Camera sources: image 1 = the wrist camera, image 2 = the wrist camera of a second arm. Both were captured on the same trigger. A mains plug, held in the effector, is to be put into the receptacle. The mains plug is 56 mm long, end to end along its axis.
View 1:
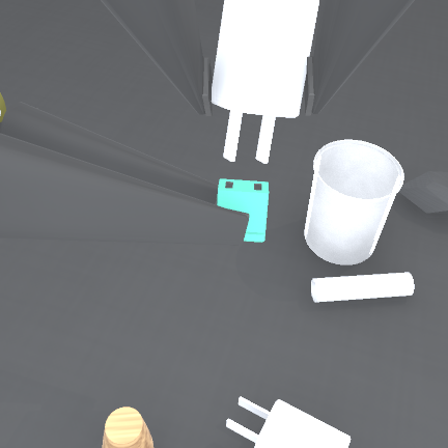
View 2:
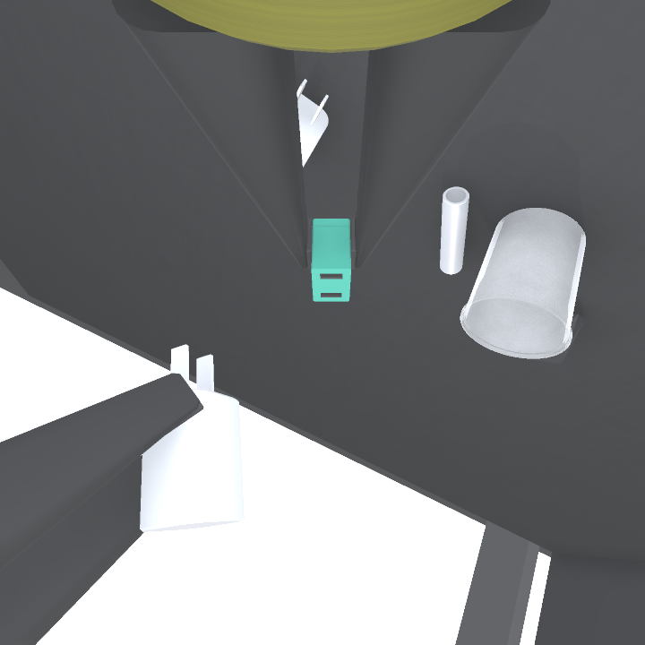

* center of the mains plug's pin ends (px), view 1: (245, 160)
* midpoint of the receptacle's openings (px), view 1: (243, 185)
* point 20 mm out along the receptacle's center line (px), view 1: (246, 142)
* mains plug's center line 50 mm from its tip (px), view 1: (269, 11)
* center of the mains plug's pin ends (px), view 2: (192, 351)
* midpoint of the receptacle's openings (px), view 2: (331, 285)
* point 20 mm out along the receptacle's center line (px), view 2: (331, 333)
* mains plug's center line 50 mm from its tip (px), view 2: (193, 503)
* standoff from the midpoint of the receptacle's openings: 27.5 mm
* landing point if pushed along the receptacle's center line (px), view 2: (202, 285)
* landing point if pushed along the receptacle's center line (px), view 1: (240, 232)
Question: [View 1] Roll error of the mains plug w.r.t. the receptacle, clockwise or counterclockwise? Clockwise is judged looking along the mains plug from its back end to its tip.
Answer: counterclockwise
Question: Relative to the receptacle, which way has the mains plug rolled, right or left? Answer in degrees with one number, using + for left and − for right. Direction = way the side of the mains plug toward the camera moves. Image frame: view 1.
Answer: -27
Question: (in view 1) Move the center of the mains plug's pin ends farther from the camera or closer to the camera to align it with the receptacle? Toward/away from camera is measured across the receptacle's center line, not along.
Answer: farther
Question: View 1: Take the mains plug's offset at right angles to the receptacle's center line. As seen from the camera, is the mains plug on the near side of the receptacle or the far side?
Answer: near
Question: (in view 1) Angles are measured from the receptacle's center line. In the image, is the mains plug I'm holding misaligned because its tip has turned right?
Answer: No
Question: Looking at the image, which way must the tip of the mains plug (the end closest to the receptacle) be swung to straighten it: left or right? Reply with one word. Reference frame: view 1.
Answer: right
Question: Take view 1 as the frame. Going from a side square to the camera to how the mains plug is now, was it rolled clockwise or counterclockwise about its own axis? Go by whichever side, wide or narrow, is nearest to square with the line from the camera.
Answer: counterclockwise
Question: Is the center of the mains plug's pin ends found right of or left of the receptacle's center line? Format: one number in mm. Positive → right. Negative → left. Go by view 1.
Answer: 0.0
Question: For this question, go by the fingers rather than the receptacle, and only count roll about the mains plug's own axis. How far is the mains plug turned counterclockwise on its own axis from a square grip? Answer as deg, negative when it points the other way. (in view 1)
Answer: 28
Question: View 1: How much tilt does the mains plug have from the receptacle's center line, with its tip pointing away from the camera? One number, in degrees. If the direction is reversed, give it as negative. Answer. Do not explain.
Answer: -7
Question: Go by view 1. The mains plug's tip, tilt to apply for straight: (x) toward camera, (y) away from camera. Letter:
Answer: y
